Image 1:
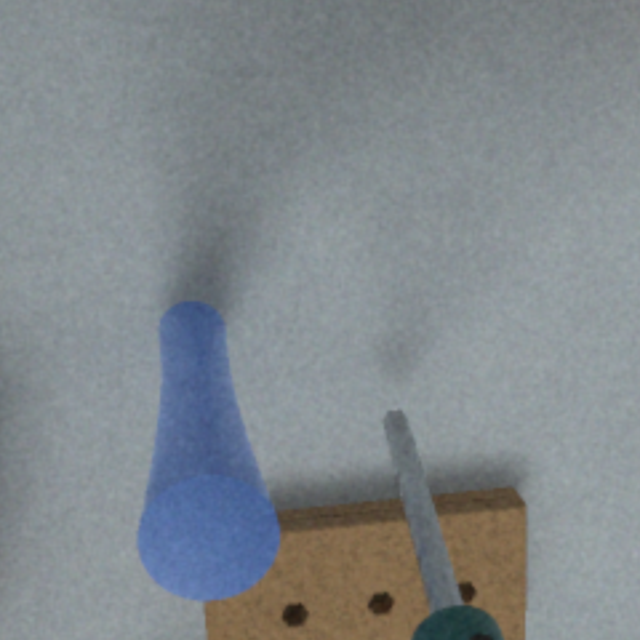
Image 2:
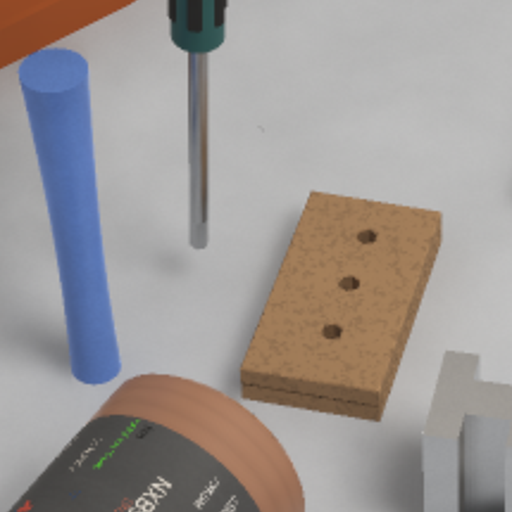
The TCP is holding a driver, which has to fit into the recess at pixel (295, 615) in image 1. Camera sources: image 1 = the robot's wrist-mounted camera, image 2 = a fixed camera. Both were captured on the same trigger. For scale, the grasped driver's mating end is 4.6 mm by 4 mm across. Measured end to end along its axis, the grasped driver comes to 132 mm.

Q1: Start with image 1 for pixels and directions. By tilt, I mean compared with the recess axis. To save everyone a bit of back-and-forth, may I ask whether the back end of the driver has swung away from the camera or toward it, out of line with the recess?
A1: Away
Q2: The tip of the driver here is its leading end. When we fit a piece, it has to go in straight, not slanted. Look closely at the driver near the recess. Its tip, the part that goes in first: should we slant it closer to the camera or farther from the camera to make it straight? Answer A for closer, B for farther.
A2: B
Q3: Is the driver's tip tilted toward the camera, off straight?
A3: Yes.
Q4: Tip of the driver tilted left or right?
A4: Right
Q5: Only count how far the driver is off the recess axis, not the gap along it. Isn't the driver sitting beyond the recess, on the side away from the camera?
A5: No
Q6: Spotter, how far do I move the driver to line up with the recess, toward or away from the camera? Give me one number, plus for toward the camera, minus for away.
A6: -31.0 mm
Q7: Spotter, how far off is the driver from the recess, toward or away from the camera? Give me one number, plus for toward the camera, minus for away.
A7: +31.0 mm
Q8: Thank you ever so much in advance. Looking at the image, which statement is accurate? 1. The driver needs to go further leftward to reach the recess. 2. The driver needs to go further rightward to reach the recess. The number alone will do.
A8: 1
